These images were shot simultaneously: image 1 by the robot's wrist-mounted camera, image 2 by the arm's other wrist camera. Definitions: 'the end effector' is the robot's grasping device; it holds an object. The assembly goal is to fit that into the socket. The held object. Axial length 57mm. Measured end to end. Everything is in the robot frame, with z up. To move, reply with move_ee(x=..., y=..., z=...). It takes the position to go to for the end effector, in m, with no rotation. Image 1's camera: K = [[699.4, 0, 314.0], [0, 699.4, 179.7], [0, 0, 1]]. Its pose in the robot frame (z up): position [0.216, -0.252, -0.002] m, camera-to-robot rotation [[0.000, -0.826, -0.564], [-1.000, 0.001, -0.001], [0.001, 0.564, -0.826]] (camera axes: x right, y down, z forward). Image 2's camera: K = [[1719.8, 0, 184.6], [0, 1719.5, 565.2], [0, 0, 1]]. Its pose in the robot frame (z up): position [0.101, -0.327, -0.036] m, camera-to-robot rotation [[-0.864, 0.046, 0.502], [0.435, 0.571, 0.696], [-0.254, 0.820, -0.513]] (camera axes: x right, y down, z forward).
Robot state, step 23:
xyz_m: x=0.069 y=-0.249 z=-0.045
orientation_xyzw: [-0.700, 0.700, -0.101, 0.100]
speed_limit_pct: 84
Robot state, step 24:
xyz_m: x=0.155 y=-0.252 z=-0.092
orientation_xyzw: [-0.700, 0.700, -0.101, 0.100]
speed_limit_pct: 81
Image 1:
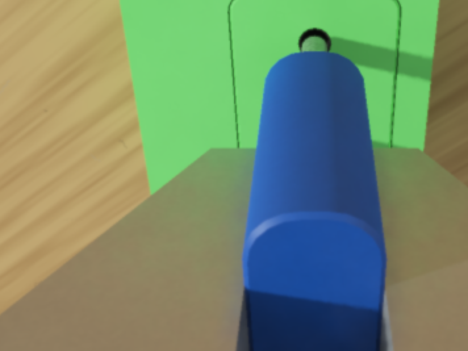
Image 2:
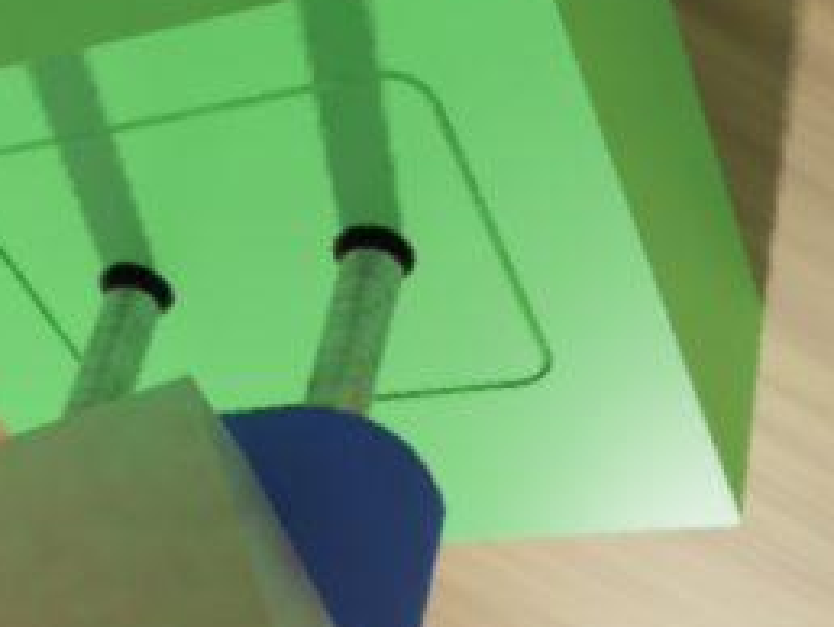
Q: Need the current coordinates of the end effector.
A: x=0.155 y=-0.252 z=-0.092

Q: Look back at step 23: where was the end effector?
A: x=0.069 y=-0.249 z=-0.045

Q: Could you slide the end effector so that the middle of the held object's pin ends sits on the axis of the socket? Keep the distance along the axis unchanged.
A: move_ee(x=0.155, y=-0.252, z=-0.092)
